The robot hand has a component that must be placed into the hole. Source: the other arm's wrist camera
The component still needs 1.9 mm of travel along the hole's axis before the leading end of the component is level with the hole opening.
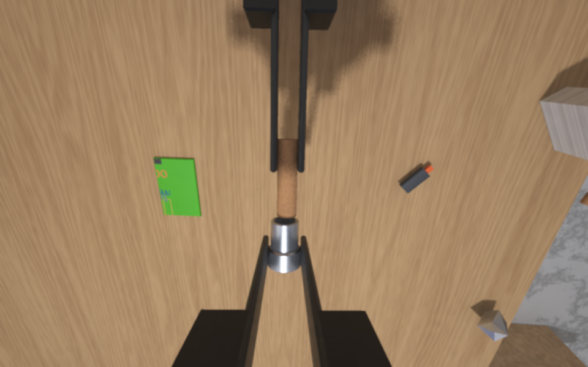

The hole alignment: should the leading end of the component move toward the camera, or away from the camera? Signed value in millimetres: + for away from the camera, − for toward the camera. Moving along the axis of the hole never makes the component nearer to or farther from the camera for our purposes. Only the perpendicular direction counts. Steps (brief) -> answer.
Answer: Tip at (286, 215), hole at (284, 220)
Gap along the axis ≈ 1.9 mm
Pushed straight in, it lands at (286, 218)
Its miss has a component of 1.6 px away from the camera
Scale that way ≈ 0.66 px/mm
Offset = 1.6 / 0.66 = 2.4 mm
Final answer: -2.4
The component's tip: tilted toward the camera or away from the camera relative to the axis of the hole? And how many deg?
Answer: 1 degree away
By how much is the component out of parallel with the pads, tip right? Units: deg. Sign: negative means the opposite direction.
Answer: 0
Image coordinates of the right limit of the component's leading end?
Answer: (296, 215)
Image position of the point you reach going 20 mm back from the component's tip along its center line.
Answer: (287, 176)
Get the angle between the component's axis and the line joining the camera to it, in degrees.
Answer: 71
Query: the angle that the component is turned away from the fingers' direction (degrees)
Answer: 0
